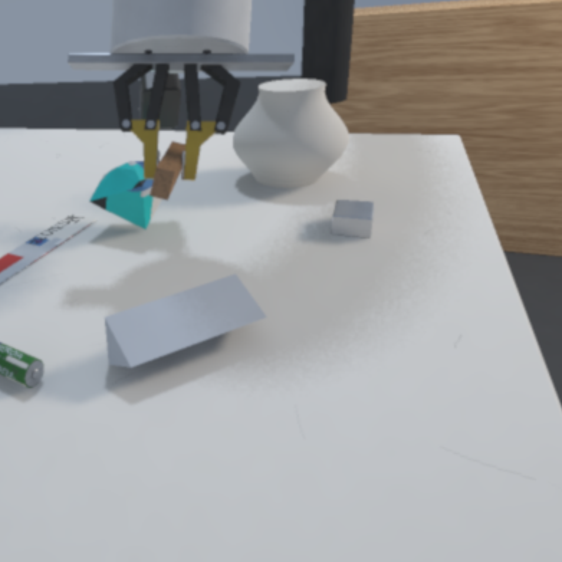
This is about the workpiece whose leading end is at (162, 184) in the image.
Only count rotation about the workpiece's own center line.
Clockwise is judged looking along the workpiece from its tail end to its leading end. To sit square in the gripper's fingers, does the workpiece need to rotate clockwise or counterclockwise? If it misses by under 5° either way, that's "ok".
Clockwise
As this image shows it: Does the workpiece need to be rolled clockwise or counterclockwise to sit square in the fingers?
Counterclockwise
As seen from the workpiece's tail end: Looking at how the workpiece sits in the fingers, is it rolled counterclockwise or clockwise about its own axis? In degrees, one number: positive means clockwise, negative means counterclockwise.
-10.2
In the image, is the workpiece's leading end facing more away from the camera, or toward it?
Toward
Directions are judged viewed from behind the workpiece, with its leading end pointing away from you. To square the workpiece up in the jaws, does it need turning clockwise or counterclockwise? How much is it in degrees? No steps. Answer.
10.2° clockwise
